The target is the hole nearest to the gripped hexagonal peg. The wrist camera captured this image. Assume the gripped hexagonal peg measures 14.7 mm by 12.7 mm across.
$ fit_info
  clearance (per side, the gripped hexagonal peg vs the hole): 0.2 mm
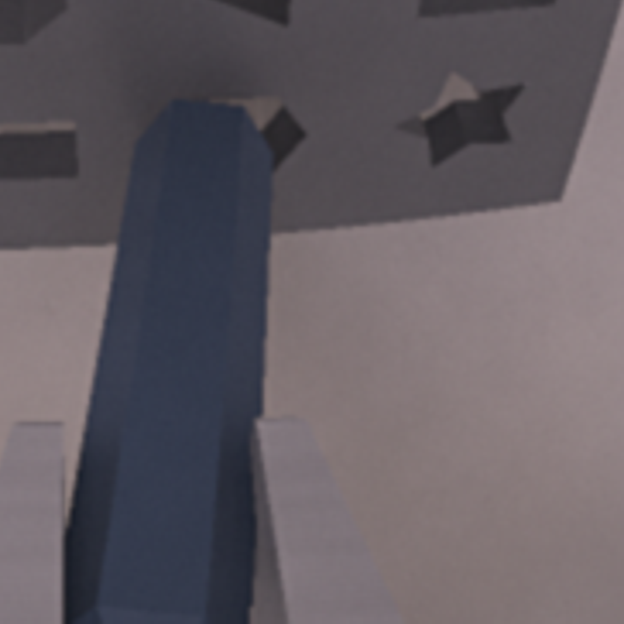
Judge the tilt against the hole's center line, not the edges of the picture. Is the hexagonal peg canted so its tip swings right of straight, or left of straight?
Right
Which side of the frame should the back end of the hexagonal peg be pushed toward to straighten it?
Right
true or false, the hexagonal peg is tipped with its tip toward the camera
false
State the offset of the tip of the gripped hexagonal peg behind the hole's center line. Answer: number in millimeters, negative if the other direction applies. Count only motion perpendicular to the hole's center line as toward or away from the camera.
-3
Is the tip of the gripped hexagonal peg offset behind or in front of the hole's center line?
In front
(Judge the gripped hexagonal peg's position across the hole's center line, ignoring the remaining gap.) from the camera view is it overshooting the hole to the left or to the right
to the left
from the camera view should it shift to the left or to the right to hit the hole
to the right
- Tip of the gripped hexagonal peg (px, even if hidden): (204, 142)
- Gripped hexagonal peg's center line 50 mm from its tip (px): (160, 539)
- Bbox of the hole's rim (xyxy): [175, 97, 304, 180]
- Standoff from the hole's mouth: 2 mm
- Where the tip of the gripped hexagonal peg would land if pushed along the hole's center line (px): (202, 130)
